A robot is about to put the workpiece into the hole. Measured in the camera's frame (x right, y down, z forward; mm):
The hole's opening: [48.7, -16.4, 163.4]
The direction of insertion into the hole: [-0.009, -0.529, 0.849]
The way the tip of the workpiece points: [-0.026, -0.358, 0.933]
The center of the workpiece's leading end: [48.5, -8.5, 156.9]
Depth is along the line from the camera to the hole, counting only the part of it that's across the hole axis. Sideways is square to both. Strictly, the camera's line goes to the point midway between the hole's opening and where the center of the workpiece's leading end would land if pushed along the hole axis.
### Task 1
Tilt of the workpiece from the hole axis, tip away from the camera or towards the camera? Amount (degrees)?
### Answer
9° away
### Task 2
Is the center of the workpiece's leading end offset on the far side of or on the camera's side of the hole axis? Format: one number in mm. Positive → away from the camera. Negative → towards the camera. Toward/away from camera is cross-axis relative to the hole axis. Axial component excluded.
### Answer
2.5
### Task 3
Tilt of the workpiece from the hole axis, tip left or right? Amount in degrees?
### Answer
7° left
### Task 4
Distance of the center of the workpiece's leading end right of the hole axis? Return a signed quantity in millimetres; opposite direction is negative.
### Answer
-2.0
